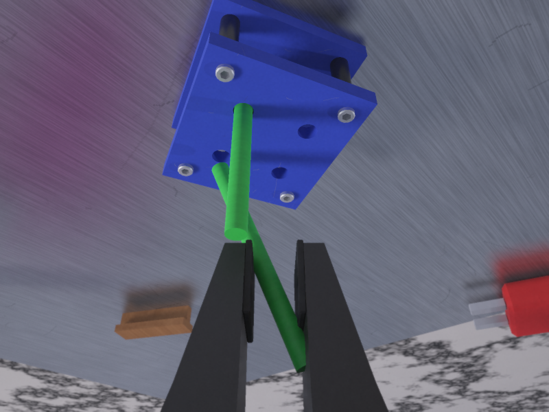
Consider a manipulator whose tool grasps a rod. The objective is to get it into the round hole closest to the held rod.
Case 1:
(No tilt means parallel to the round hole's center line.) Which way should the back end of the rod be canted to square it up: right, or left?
It should be canted left.
